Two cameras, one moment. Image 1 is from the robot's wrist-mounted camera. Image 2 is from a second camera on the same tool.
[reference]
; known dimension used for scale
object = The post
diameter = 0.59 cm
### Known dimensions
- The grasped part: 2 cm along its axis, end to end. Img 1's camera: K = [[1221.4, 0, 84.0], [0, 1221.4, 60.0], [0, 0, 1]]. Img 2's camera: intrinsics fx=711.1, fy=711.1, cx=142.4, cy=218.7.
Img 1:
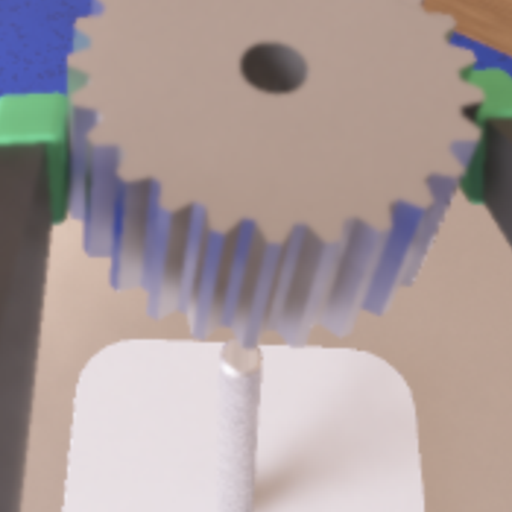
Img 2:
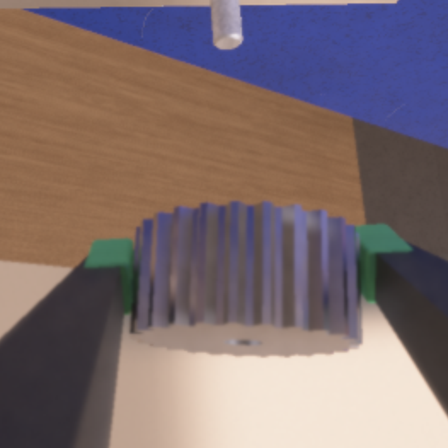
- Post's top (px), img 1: (240, 355)
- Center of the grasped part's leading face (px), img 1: (249, 182)
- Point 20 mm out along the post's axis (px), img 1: (243, 274)
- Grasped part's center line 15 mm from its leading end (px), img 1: (267, 96)
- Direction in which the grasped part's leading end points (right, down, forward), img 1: [-0.02, 0.65, 0.76]
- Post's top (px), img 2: (228, 43)
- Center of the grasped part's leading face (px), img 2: (244, 236)
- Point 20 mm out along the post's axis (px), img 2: (235, 135)
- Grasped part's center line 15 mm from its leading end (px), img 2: (243, 317)
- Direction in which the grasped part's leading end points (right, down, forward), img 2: [0.06, -0.95, 0.30]
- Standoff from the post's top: 41 mm
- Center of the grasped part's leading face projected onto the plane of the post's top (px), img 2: (228, 39)
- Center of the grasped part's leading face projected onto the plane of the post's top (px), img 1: (242, 366)

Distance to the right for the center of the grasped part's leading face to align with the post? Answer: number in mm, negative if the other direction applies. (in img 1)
0

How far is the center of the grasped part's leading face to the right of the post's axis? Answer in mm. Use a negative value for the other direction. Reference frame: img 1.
0

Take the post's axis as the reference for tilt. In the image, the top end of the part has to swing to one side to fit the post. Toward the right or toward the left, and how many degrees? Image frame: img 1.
Toward the left, 6°

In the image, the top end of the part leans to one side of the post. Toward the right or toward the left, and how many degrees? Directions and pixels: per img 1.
Toward the right, 6°

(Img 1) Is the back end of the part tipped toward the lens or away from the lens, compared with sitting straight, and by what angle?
Toward the lens, 2°

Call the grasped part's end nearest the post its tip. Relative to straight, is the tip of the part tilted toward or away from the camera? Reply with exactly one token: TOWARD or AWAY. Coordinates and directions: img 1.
AWAY

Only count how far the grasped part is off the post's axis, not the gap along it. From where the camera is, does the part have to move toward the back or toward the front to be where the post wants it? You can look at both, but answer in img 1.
back

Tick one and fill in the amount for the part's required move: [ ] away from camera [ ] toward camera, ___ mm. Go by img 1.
Away from camera, 2 mm

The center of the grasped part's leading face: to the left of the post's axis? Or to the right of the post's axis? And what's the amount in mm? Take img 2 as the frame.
0 mm
